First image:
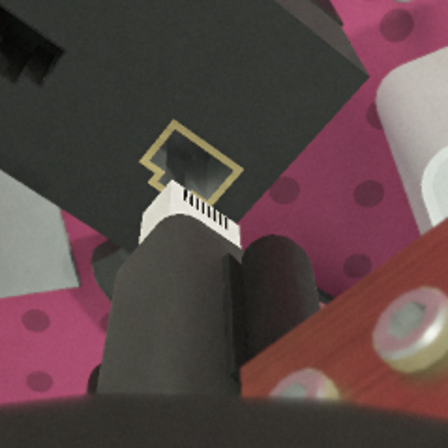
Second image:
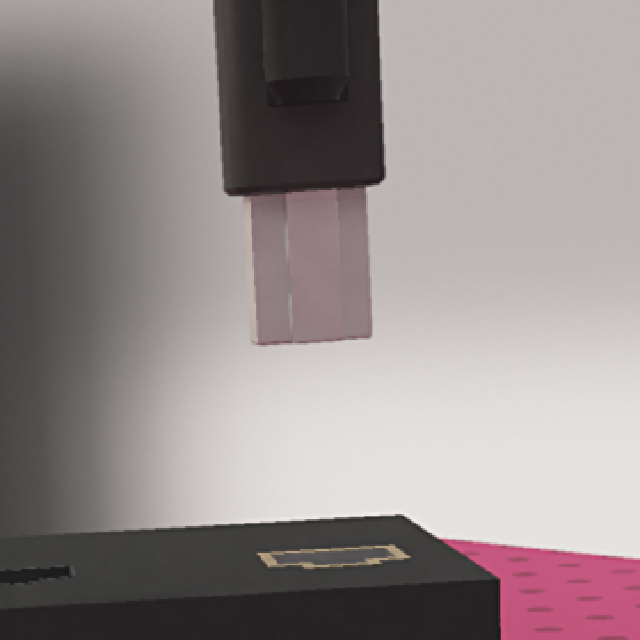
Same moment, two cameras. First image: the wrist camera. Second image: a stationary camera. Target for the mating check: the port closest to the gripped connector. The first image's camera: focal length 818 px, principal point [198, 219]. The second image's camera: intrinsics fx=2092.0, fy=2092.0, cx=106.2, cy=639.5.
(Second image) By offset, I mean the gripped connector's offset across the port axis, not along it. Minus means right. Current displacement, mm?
1.5 mm
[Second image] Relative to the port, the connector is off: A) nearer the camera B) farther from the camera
B
